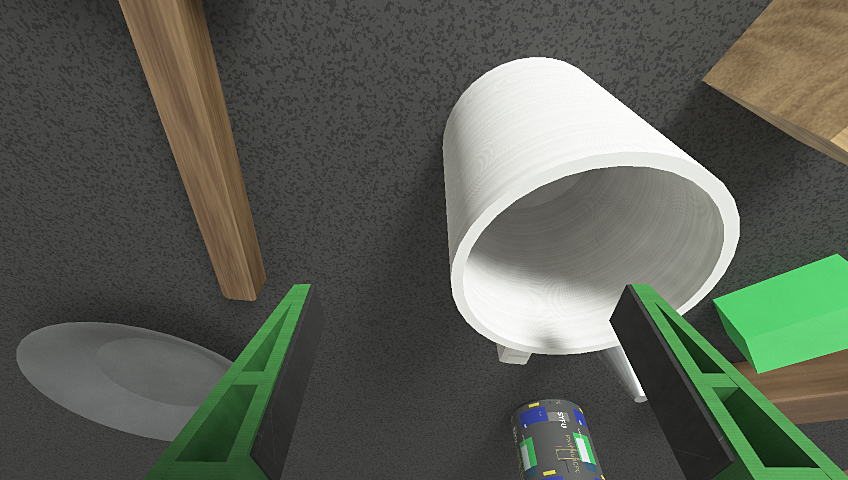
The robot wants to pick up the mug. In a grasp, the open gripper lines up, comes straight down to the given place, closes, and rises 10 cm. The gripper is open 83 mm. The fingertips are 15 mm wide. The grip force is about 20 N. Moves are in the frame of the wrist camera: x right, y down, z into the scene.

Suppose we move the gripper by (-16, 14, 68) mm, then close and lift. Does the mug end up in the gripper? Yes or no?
No

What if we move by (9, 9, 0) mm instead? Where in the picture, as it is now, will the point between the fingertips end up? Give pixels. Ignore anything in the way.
(500, 334)

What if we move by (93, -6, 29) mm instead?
(713, 272)
